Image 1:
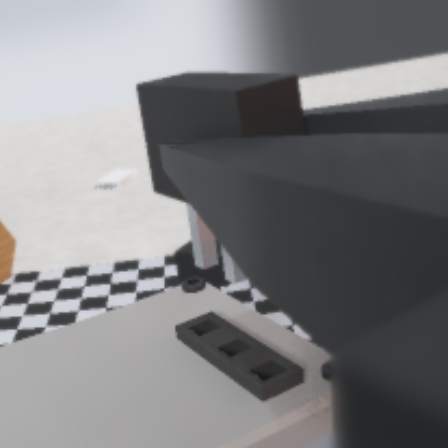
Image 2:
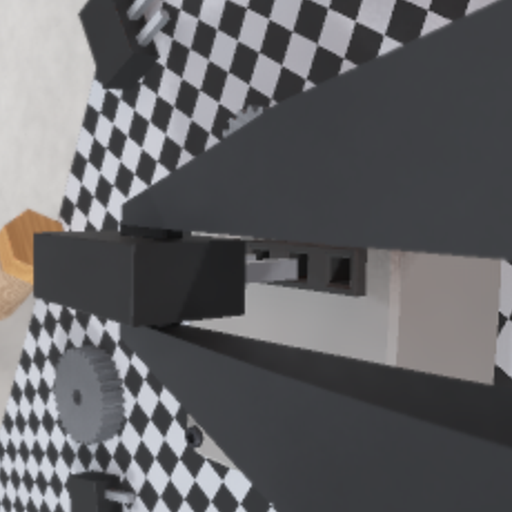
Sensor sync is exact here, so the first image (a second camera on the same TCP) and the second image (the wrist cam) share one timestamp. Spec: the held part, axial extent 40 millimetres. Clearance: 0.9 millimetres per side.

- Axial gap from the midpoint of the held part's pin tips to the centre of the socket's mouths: 15.2 mm
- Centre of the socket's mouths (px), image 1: (234, 344)
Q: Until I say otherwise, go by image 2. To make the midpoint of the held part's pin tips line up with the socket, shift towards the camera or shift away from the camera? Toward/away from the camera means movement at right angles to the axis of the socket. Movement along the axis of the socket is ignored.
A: Away
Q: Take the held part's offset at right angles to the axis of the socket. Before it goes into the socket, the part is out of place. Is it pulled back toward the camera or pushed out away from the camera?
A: Pulled back
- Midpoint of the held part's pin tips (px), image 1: (238, 278)
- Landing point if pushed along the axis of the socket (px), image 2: (299, 258)
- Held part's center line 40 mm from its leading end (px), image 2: (77, 274)
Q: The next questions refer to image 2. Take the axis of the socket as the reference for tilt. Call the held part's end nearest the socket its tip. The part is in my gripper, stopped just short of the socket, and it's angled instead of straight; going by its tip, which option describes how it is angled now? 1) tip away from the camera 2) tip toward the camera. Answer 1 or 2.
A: 2
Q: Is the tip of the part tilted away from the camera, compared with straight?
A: No
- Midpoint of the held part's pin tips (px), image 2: (250, 263)
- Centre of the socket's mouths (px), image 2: (296, 266)
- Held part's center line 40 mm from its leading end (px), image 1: (209, 80)
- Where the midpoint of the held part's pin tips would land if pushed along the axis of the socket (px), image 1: (245, 343)
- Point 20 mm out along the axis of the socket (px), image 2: (229, 274)
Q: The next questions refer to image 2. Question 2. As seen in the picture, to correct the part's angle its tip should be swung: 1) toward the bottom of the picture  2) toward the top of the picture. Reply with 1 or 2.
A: 2
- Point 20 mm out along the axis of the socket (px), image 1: (224, 258)
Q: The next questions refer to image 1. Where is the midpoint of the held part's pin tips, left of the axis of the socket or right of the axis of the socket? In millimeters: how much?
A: Right, 2.1 mm
